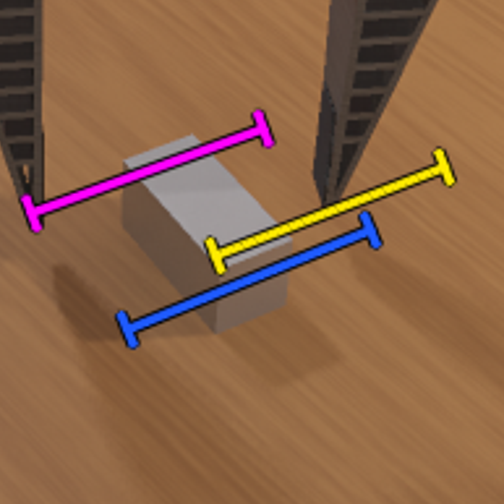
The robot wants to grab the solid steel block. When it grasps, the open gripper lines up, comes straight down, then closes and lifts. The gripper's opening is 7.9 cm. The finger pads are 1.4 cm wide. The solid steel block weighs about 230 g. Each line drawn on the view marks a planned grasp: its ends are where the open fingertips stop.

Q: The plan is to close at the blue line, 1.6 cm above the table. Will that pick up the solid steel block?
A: Yes
